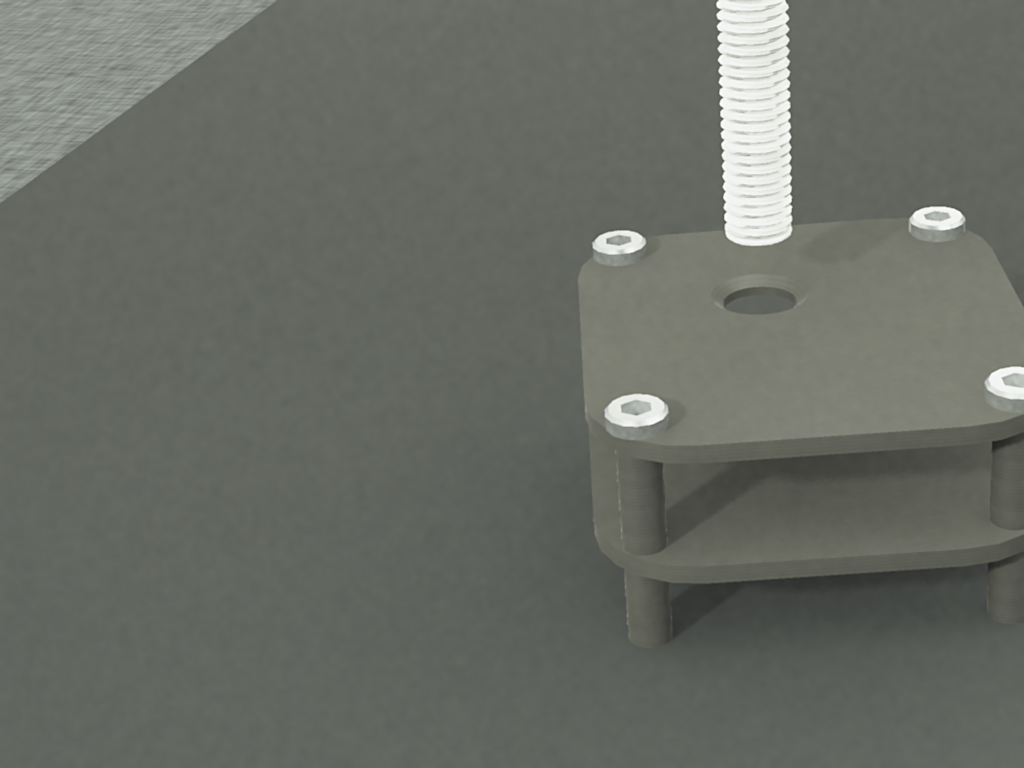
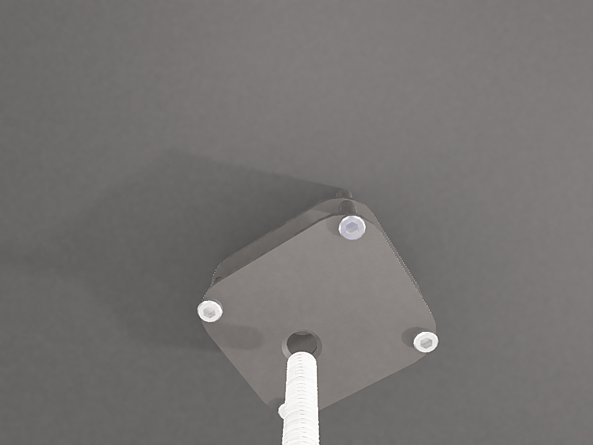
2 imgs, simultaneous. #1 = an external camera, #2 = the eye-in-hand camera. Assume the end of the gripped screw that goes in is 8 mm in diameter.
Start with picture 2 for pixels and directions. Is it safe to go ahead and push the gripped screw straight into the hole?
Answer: Yes. It's lined up and straight, so push it straight in.
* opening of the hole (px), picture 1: (759, 293)
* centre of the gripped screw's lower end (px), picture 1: (758, 233)
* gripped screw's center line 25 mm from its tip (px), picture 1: (753, 29)
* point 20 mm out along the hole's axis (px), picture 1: (754, 137)
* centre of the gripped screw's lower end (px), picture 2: (301, 363)
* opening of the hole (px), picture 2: (301, 346)
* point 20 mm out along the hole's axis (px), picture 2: (301, 394)
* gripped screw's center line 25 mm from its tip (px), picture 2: (300, 433)
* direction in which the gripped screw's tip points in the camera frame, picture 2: [0.02, -0.33, 0.94]
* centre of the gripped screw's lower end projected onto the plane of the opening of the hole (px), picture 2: (302, 346)
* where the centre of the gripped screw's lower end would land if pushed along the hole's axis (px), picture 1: (760, 294)
